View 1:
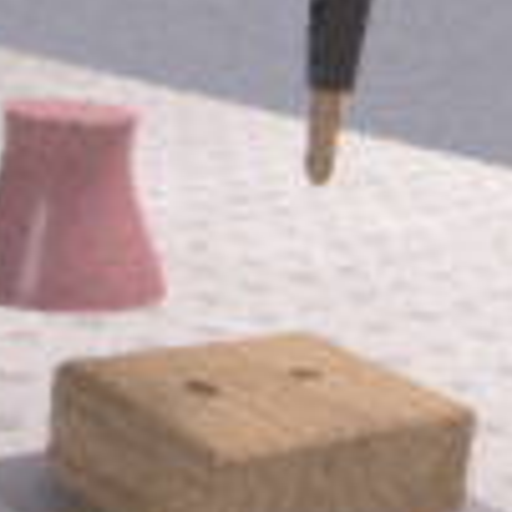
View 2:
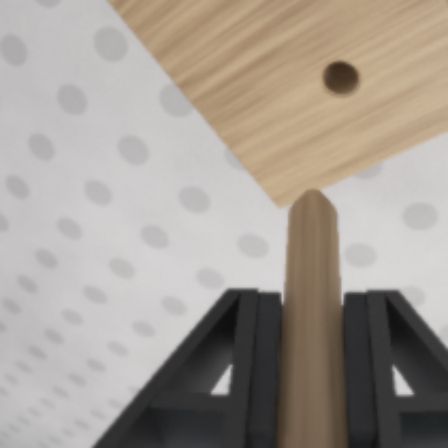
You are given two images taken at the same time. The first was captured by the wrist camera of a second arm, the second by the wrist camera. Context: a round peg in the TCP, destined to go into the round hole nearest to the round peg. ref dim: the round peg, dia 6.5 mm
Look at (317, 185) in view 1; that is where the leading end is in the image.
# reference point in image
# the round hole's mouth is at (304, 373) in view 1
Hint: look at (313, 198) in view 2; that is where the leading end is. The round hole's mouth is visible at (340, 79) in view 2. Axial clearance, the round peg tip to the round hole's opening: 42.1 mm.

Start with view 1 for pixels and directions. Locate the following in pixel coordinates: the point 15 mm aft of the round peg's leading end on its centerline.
(324, 116)
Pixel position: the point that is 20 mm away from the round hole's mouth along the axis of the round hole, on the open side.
(314, 286)
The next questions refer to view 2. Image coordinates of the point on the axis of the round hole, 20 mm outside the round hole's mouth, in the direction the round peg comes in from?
(327, 128)
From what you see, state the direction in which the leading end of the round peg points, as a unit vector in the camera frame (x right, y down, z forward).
[-0.01, -0.63, 0.78]
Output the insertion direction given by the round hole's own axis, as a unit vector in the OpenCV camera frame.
[0.14, -0.62, 0.77]
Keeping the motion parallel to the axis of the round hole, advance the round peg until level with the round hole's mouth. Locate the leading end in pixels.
(345, 71)
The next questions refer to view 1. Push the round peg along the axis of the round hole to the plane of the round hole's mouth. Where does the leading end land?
(296, 371)
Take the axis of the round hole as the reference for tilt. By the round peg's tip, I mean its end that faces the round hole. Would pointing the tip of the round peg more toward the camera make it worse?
Yes
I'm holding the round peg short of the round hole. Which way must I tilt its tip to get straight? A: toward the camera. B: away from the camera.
B
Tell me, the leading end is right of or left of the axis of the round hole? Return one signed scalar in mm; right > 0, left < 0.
-1.9
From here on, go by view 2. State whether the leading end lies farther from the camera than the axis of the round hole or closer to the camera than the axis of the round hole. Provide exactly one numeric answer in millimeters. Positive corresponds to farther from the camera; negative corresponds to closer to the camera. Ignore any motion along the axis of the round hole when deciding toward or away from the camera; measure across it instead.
-2.0
